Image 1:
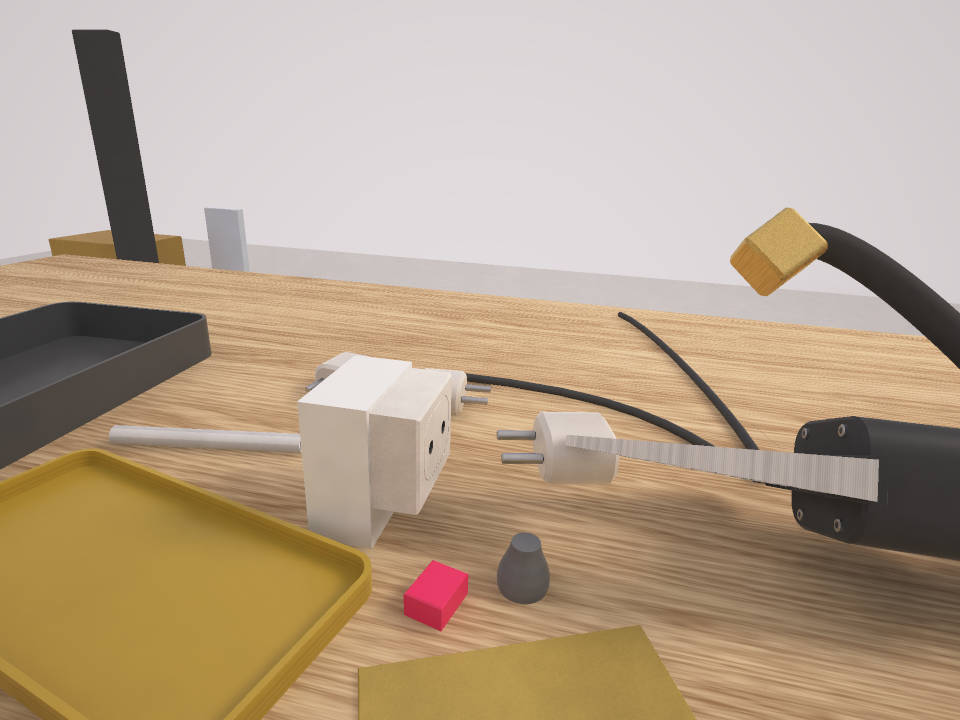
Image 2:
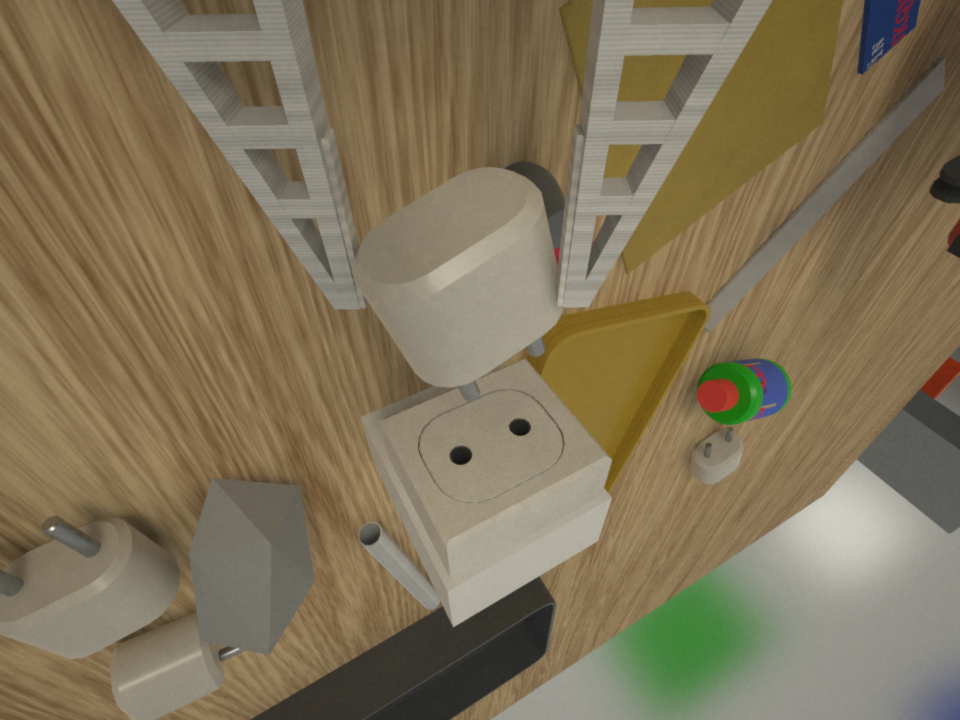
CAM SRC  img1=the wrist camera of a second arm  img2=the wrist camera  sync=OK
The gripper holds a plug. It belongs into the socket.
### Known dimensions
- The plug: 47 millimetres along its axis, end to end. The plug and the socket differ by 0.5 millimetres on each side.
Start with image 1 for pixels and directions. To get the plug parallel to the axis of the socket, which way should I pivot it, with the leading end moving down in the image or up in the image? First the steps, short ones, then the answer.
Leading end at (499, 446)
30 mm back along its center line: (568, 446)
If it were straight, that would be at (570, 456)
The difference has a component of 9.2 px up in the image
At about 2.39 px/mm, that's 9.2 / 2.39 = 3.8 mm
Its rear end leans asin(3.8 / 30) = 7° that way, so its leading end points down in the image
So: Up
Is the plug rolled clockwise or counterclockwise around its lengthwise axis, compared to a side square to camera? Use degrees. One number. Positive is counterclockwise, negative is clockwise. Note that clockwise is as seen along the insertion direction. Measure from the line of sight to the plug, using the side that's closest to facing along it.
31
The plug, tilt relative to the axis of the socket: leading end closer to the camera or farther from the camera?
Closer
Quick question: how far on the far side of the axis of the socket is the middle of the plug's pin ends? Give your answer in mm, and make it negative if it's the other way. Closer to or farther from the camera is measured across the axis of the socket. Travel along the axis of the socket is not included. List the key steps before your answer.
Image 1: leading end at (499, 446), socket at (437, 436)
Image 2: leading end at (504, 372), socket at (491, 440)
Let g be the gap along the axis, d the offset away from image 1's camera, and s the offset downward in image 1
s ≈ 0.3 mm
In image 1 it looks 26.6 mm out along the axis: 0.97 g + 0.24 d = 26.6
In image 2 it looks 3.3 mm across the axis (right is positive): -1.0 d = 3.3
Solving: g = 28.2 mm, d = -3.3 mm
So: -3.3
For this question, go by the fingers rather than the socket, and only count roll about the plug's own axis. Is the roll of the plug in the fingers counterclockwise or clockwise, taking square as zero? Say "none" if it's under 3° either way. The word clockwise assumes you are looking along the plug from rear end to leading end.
Counterclockwise
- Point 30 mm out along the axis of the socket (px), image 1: (504, 446)
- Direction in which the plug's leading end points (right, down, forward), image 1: [-1.00, -0.02, -0.09]
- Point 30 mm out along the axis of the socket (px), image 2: (490, 368)
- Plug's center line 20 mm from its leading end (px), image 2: (483, 320)
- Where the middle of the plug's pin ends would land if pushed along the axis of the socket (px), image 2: (502, 439)
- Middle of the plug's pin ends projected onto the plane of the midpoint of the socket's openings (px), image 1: (435, 437)
